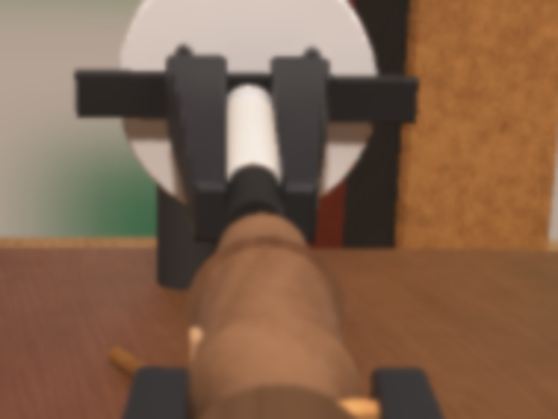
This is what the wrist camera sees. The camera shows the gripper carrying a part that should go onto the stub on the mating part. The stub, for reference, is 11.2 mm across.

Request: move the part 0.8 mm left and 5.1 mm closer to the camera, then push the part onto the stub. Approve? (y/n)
No. That move goes the wrong way. Shift the part 0.8 mm left and 5.1 mm farther from the camera. Then slide it straight on.

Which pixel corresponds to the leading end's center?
[262, 258]

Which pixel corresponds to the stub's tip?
[255, 229]

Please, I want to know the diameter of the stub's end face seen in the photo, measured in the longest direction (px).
59 px

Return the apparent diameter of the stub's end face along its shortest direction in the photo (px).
57 px

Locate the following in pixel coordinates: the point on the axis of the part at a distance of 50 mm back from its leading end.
[270, 376]

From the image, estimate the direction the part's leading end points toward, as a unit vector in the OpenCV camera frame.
[-0.07, -0.44, 0.90]

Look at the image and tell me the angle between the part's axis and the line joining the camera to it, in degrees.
18°

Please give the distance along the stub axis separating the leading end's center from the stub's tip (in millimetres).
33.0 mm

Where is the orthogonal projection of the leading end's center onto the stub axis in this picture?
[259, 287]

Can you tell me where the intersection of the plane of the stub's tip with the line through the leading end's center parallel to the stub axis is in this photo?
[258, 203]
